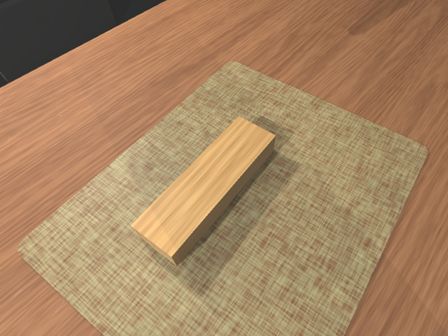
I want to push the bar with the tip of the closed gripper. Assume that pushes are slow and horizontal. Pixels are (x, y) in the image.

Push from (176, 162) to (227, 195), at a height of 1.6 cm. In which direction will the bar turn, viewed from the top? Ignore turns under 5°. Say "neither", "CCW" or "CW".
CCW
